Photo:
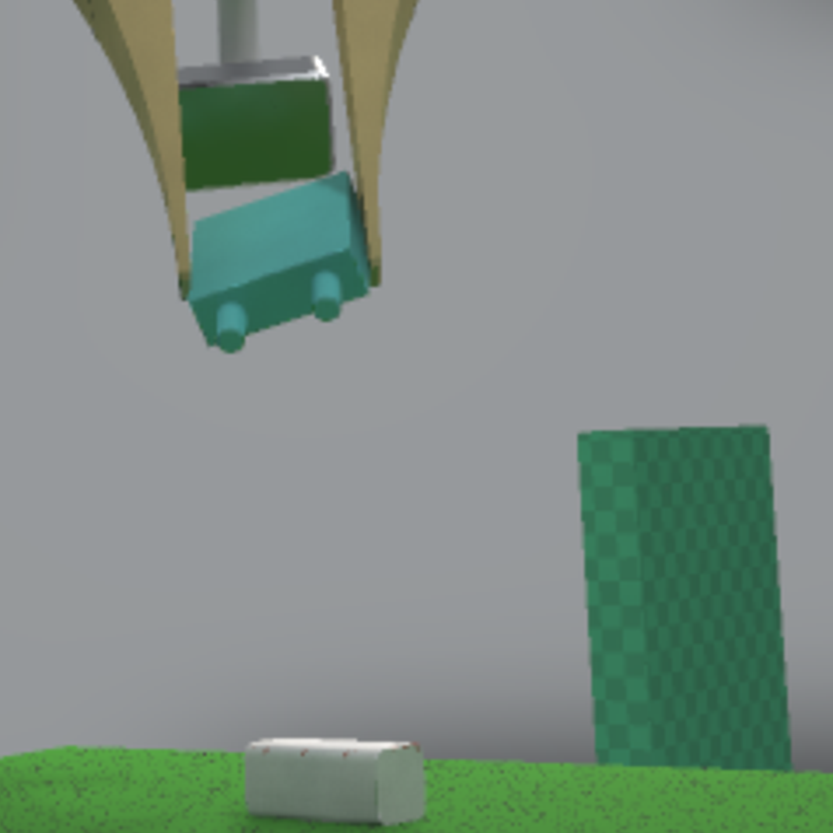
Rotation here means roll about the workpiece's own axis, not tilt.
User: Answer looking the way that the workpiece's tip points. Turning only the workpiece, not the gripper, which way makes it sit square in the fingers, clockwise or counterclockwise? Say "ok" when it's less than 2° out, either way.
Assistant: counterclockwise
